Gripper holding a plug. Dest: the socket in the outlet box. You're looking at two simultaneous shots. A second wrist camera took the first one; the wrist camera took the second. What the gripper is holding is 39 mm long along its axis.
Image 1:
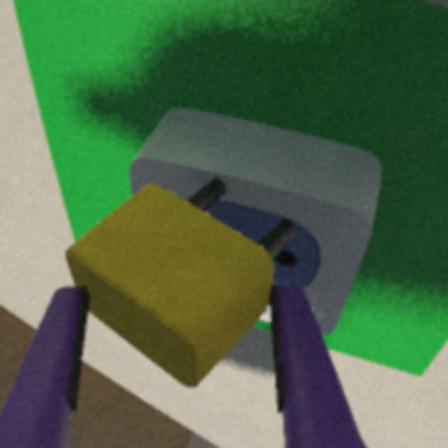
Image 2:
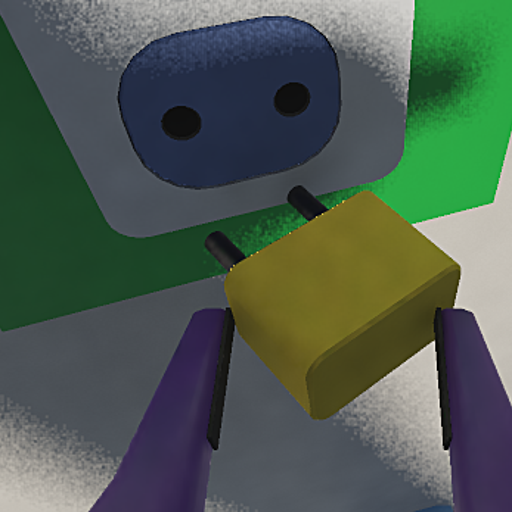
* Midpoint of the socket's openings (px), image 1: (248, 248)
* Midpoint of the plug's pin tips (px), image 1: (254, 204)
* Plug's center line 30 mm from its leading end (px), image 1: (161, 290)
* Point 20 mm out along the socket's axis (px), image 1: (223, 310)
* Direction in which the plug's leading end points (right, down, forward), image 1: [0.64, -0.65, 0.40]
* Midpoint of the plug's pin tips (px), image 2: (255, 215)
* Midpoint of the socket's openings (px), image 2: (237, 111)
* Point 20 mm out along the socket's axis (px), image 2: (268, 189)
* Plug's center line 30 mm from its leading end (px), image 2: (353, 311)
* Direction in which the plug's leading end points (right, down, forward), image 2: [-0.64, -0.65, 0.41]
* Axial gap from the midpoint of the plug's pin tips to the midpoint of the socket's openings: 4.0 mm
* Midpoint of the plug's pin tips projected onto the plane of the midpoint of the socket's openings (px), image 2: (250, 201)
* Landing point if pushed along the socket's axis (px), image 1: (259, 192)
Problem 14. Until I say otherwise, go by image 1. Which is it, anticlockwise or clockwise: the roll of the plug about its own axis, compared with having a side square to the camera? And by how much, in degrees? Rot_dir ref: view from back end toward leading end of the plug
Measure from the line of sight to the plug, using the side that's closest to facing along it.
Anticlockwise, 28.0°
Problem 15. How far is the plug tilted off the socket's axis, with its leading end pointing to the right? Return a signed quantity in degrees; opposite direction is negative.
19.9
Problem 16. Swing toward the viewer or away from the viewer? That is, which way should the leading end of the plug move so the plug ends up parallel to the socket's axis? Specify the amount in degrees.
Away, 4.1°
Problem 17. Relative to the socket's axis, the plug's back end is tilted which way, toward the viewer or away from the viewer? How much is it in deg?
Away, 4.1°
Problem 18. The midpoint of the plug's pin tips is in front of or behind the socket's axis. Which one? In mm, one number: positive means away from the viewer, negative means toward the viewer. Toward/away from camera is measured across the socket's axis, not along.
-19.9
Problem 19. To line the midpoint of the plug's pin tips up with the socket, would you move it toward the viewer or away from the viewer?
Away
